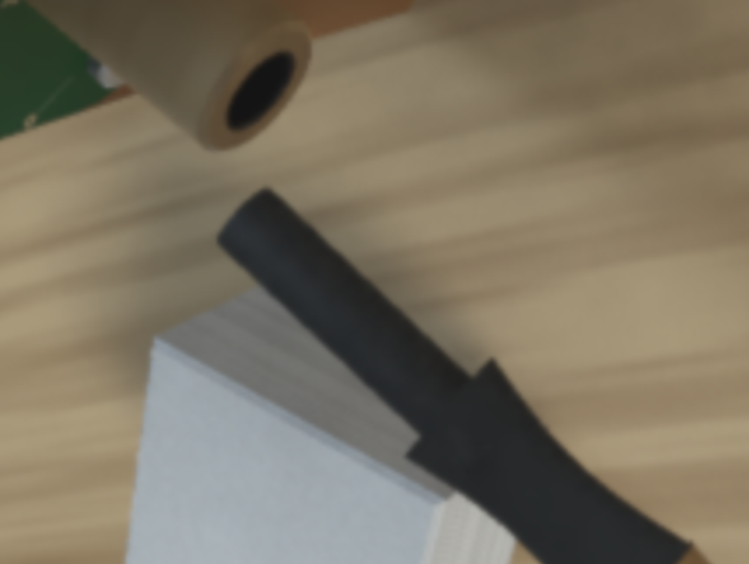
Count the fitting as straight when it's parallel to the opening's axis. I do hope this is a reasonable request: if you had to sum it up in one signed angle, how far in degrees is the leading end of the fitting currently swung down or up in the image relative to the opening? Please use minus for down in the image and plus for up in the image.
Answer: +4°
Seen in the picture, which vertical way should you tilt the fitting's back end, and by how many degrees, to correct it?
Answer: Up, 4°
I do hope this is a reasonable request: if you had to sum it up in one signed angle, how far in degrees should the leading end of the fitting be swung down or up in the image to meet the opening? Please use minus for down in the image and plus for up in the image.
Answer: -4°
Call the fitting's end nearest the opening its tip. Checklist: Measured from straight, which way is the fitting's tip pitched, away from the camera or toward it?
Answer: The tip is pitched 11° toward the camera.
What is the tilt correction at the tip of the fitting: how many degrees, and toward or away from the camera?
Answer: 11° away from the camera
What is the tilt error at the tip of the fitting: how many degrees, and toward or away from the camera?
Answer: 11° toward the camera
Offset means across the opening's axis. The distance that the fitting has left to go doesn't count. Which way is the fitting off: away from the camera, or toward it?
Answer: away
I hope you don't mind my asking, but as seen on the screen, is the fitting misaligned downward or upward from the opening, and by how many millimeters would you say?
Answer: Downward, 6 mm
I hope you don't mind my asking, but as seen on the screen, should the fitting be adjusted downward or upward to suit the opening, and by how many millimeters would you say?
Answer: Upward, 6 mm
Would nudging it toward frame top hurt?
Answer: No
